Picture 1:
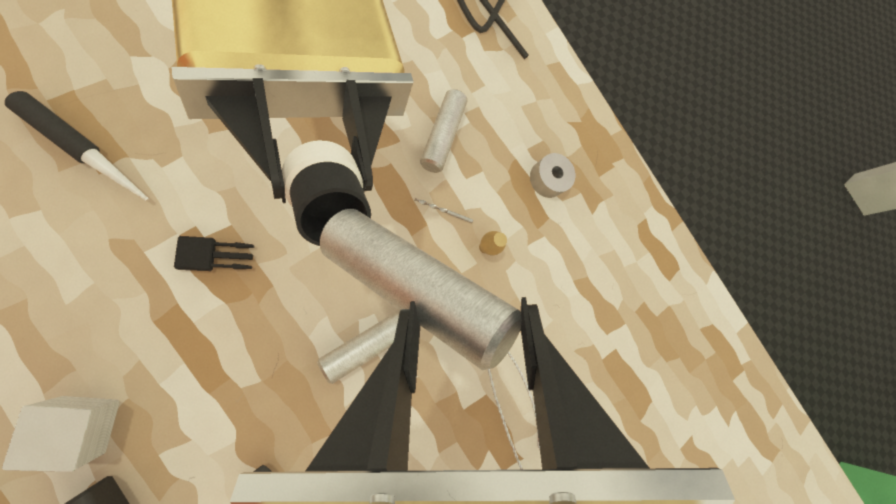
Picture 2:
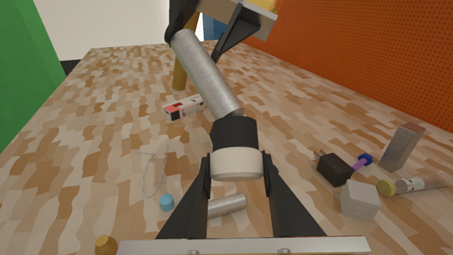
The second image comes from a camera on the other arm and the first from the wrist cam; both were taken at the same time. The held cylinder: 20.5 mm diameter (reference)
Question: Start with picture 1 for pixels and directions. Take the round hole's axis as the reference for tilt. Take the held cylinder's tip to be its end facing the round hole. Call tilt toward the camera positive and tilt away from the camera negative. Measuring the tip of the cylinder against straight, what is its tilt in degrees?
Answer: +2°
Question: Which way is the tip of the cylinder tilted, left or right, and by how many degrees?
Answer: Left, 29 degrees
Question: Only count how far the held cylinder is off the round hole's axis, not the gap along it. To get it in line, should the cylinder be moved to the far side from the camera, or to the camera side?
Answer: To the camera side, 2.9 mm.
